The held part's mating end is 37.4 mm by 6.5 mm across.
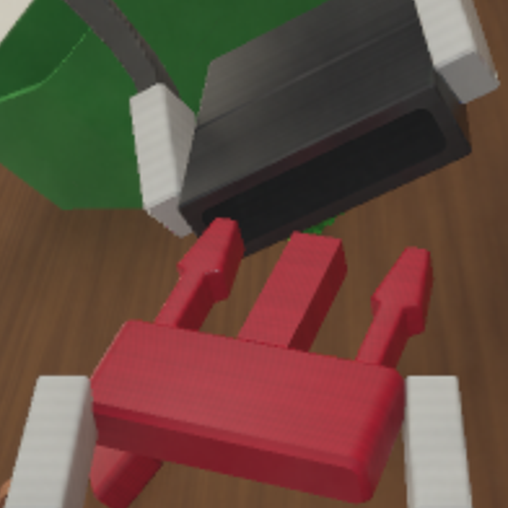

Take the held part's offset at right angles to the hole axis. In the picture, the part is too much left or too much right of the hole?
Too much right

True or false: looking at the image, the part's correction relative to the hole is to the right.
False

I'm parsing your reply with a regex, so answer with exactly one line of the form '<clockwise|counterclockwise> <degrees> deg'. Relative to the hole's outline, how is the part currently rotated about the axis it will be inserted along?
clockwise 22.7 deg

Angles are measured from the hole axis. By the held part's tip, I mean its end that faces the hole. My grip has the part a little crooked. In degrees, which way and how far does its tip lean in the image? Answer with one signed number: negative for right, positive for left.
-18.3°

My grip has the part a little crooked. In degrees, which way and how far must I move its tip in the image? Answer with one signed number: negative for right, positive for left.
18.3°

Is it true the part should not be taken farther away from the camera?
Yes

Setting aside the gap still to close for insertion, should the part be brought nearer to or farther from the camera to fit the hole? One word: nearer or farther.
nearer

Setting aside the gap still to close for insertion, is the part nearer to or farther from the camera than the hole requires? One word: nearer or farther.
farther

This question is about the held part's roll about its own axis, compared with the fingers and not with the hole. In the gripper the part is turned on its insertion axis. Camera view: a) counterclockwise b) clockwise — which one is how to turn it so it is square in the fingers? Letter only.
b

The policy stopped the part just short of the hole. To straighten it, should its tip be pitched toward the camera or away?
Its tip should be pitched away from the camera.
